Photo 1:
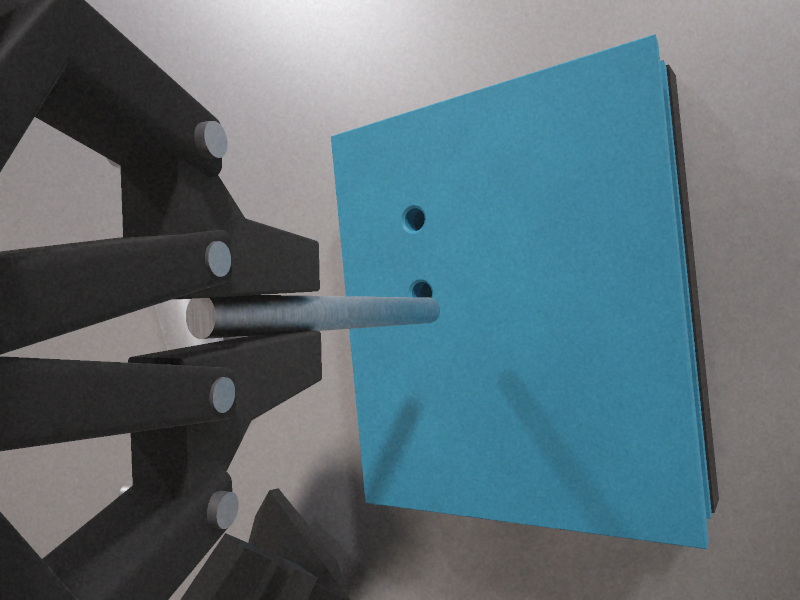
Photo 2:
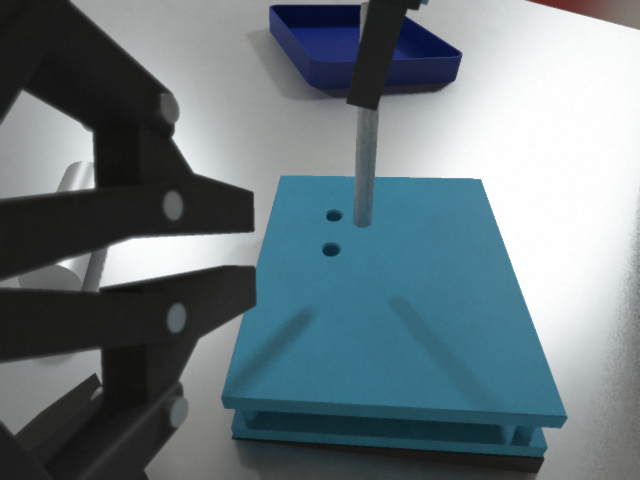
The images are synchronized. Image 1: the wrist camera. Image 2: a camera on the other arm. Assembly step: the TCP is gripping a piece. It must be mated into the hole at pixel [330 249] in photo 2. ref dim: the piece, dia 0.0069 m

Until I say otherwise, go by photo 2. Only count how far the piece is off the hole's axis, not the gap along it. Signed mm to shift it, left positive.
12.4 mm
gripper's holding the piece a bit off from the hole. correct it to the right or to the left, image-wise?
to the left
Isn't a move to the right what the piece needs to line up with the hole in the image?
No
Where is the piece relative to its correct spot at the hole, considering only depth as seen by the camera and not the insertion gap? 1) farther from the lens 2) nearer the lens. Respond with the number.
2
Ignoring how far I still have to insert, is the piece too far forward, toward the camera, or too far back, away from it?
It's too far forward.
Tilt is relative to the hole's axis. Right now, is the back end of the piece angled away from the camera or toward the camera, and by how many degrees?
Away from the camera, 2.6 degrees
